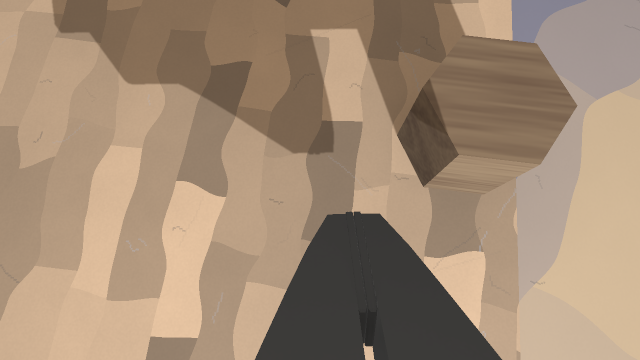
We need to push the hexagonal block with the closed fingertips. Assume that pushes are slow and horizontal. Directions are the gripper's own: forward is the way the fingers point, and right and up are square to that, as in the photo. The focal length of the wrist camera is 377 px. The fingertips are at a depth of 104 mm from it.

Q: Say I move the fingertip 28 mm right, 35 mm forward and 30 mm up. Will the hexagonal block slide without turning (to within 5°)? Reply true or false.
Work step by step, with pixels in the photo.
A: The push goes from (352, 228) to (437, 78).
In the photo, it goes mostly up.
The center of mass is at (474, 122). Projected to the push's height, it's at (479, 117).
The push's line passes left of the center of mass.
Pushing up, left of the center of mass, turns it clockwise.
Answer: false

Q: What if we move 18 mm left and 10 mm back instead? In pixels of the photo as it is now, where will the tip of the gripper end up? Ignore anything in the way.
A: (283, 257)

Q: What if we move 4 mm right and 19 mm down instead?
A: (362, 276)
